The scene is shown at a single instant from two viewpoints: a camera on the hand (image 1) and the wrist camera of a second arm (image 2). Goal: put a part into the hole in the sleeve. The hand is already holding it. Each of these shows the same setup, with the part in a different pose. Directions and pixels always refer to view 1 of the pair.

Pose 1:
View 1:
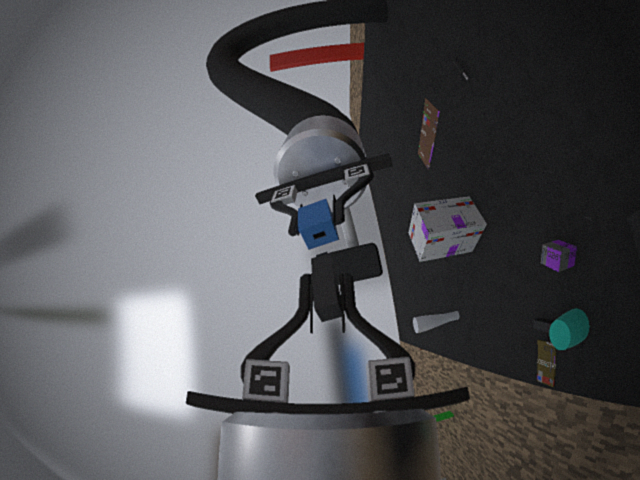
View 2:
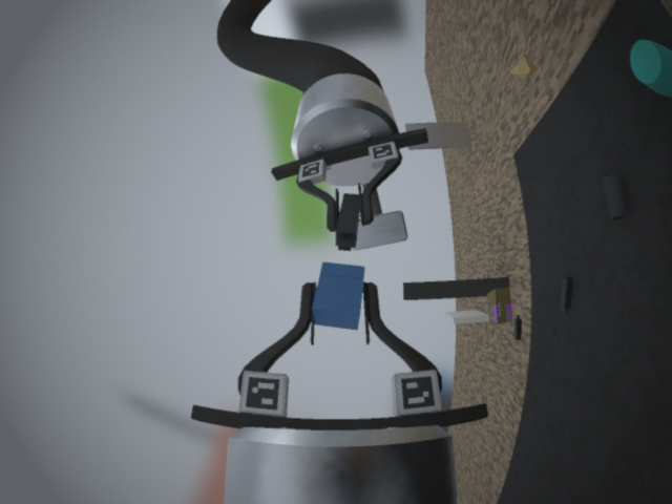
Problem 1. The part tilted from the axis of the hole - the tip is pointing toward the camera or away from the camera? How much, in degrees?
Away, 2 deg
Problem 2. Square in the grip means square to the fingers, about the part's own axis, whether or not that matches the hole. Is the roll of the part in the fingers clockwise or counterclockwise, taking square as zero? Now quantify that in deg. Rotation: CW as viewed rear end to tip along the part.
Counterclockwise, 18 deg
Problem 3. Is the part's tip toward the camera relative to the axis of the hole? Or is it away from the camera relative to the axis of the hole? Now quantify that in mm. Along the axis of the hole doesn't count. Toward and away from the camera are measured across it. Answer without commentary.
Away, 5.0 mm
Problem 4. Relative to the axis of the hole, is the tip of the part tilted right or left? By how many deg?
Right, 1 deg
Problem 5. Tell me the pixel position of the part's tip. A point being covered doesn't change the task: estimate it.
(322, 255)
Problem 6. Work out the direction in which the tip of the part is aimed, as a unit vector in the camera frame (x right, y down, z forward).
[-0.07, -0.57, 0.82]
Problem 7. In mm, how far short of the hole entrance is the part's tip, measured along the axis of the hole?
11.2 mm

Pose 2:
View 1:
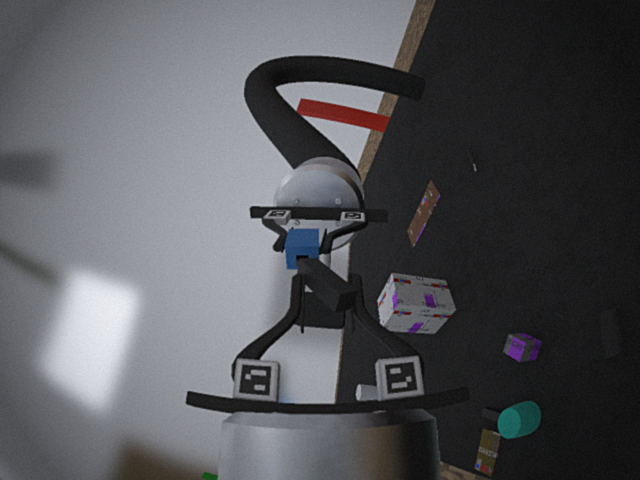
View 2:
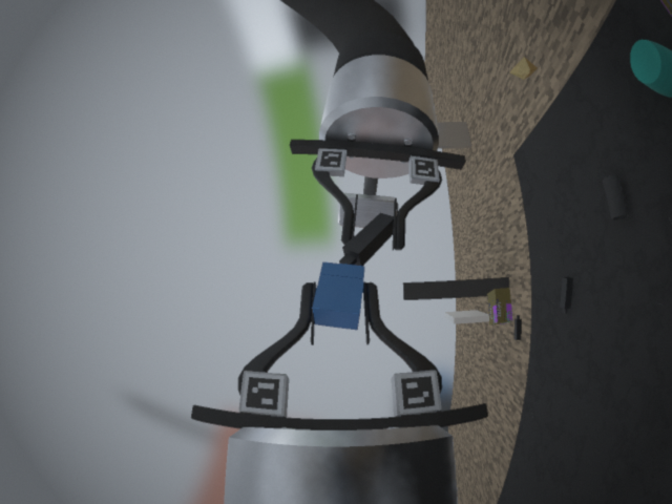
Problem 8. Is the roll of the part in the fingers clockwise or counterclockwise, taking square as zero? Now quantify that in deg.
Clockwise, 15 deg
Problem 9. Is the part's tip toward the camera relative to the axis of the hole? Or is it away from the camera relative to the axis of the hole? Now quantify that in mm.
Toward, 1.2 mm
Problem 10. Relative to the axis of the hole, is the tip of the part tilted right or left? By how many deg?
Left, 32 deg
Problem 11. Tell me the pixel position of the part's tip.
(300, 261)
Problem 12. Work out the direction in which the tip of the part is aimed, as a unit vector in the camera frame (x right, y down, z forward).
[-0.54, -0.37, 0.76]
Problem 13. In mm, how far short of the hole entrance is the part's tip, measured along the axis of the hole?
6.1 mm

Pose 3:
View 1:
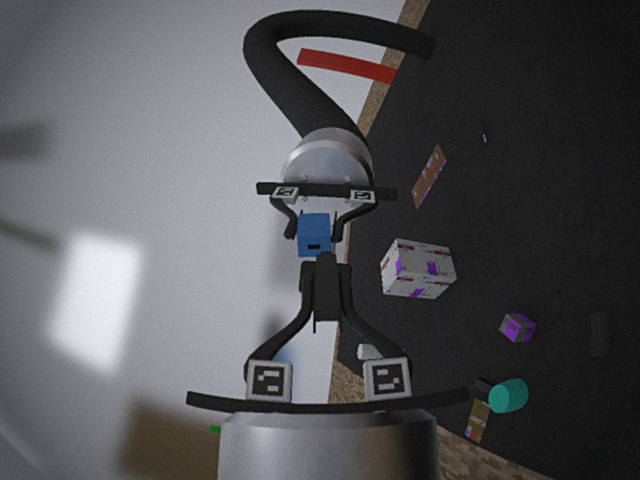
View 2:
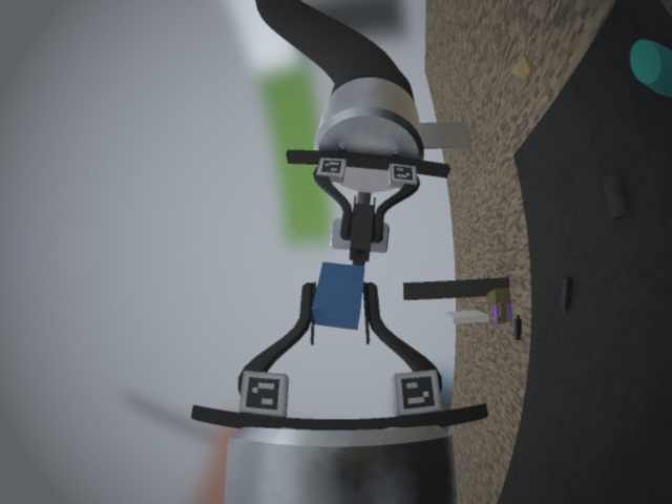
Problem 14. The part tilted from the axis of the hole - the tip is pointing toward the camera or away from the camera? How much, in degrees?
Toward, 2 deg
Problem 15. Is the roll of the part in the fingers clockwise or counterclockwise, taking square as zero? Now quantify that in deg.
0 deg
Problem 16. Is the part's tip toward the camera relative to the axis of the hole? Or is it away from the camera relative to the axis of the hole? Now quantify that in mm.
Toward, 1.6 mm
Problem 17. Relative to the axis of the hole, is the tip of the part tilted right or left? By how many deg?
0 deg
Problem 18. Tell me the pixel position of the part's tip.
(326, 253)
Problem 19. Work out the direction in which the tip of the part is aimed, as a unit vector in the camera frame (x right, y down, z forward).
[0.00, -0.63, 0.78]
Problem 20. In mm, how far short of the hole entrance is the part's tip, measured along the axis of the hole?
7.4 mm
